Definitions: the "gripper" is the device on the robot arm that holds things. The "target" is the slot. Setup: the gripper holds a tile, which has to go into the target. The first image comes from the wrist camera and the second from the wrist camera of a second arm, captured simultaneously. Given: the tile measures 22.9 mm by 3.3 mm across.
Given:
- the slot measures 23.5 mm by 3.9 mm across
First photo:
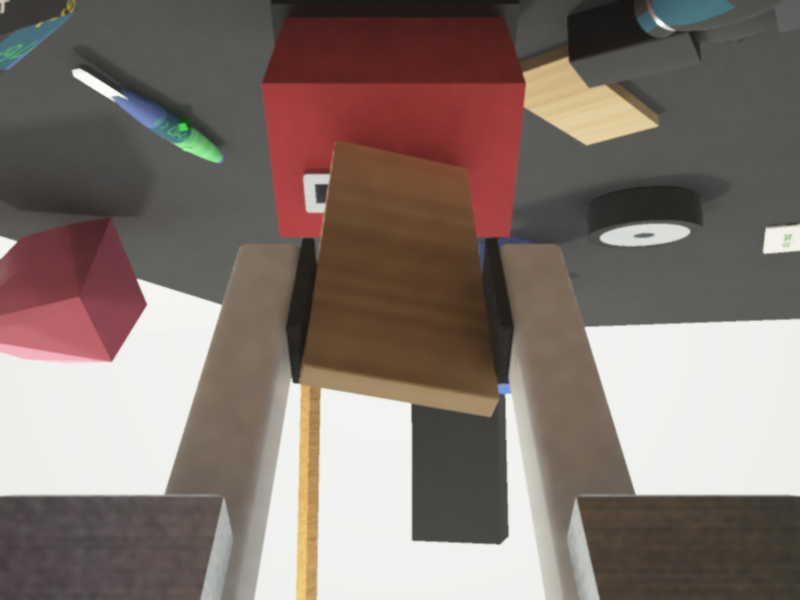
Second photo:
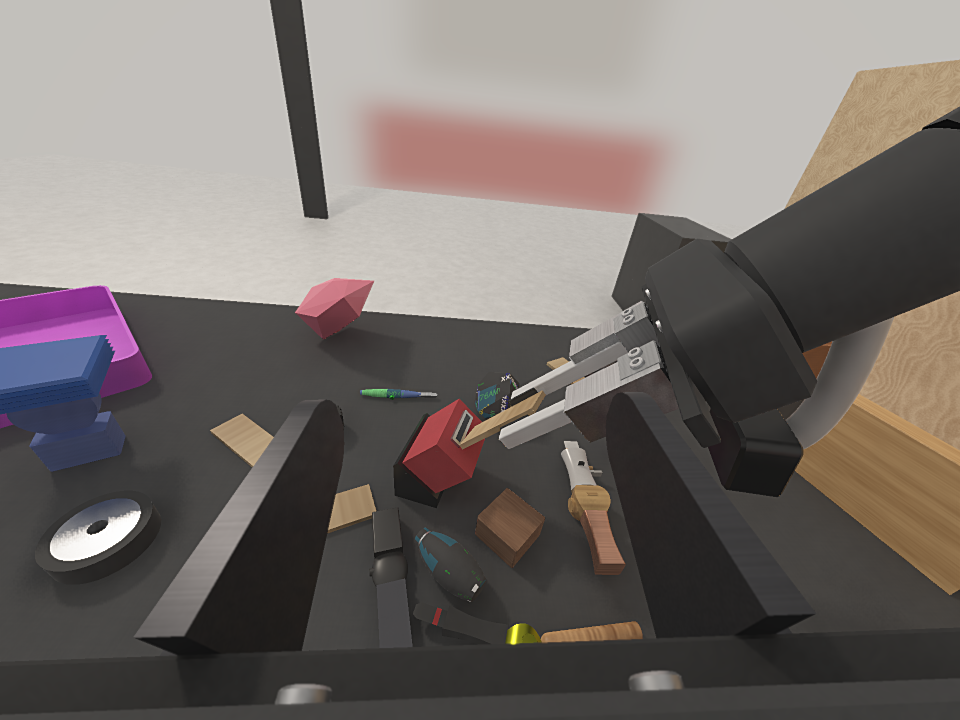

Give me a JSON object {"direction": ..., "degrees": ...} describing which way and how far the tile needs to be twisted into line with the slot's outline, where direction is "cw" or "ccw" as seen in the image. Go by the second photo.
{"direction": "ccw", "degrees": 13.7}
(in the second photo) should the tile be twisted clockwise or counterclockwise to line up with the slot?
counterclockwise
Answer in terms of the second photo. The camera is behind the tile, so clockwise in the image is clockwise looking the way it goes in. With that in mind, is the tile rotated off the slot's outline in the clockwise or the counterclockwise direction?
It's rotated off in the clockwise direction.
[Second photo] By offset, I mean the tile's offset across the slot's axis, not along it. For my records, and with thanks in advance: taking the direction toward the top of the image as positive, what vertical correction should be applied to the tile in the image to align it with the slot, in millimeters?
+7.1 mm
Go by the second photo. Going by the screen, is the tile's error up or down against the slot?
The error is down on the screen.
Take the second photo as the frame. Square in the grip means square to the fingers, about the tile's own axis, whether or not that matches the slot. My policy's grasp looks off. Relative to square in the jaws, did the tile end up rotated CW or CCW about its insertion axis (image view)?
CW
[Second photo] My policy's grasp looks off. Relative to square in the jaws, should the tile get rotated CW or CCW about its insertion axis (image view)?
CCW
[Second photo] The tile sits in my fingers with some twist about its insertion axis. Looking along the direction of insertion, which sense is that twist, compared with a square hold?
Clockwise
